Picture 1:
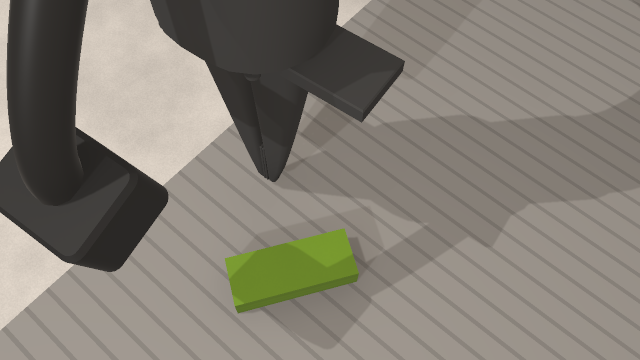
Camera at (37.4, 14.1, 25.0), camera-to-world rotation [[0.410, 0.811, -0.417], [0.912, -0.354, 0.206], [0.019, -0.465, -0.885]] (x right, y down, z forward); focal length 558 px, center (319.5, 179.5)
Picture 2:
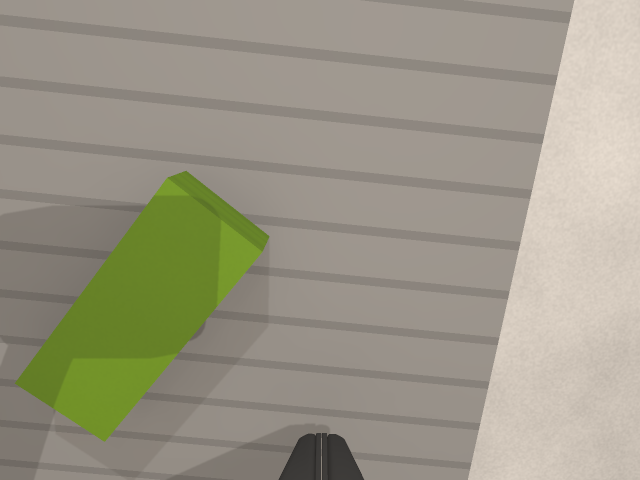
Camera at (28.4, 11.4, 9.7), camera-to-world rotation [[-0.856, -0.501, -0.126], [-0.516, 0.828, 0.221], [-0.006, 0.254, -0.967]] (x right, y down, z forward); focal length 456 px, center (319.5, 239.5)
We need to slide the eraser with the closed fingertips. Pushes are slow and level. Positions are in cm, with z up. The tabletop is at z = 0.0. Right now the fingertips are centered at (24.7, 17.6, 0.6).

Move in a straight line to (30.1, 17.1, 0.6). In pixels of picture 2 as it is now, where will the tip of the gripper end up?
(119, 311)

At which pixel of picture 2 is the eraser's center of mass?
(144, 308)

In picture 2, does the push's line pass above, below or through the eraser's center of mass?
Below it

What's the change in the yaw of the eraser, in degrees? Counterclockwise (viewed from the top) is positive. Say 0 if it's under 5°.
-34
